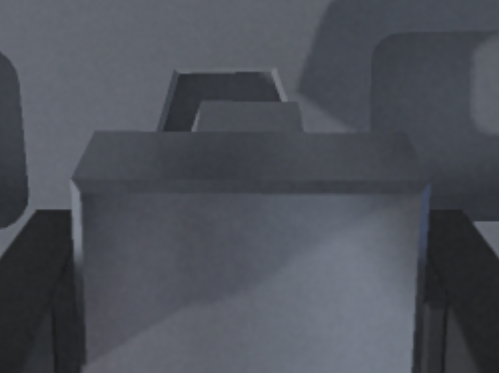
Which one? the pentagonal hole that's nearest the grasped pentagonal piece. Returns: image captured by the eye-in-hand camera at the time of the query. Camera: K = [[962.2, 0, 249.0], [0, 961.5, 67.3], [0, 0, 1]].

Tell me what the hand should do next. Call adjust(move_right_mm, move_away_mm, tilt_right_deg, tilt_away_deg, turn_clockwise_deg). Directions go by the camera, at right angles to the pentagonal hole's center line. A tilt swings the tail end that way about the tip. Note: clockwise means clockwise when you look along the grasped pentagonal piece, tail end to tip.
adjust(-3.6, -0.5, 0, 0, -2)
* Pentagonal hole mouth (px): (226,134)
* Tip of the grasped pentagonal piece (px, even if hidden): (249,161)
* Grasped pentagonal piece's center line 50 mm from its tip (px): (249,335)
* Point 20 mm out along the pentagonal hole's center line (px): (223,179)
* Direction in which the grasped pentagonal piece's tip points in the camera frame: [0.00, -0.25, 0.97]
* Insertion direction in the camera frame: [0.00, -0.25, 0.97]
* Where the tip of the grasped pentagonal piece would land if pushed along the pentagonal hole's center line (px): (249,137)
